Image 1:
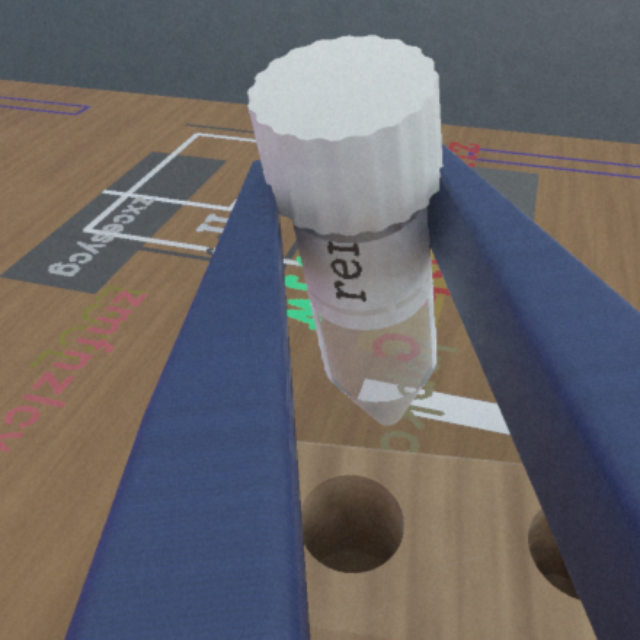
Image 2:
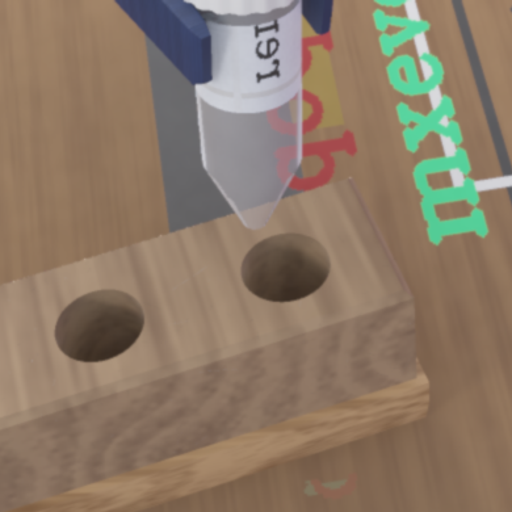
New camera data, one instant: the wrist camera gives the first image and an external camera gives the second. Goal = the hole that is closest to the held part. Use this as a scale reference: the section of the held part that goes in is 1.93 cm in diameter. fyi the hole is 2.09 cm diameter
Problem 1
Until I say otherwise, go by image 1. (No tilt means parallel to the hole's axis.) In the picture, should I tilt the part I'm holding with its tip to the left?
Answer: Yes

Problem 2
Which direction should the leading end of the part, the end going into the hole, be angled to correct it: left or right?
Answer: left

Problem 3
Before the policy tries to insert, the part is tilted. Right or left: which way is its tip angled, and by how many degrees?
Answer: Right, 7 degrees

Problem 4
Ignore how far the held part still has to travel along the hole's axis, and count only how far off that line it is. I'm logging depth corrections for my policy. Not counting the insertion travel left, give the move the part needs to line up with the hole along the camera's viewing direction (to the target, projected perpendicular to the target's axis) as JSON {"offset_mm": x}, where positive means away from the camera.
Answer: {"offset_mm": -7.4}

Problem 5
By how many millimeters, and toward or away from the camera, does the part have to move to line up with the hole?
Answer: 7.4 mm toward the camera.

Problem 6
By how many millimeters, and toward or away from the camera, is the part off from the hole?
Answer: 7.4 mm away from the camera.

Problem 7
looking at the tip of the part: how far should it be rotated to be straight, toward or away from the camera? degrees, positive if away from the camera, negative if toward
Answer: -2°

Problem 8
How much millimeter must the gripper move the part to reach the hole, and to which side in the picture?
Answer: 6.2 mm to the left

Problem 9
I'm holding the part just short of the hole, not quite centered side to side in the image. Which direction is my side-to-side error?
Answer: Rightward.

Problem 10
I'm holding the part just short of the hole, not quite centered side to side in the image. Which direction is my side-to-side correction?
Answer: Leftward.
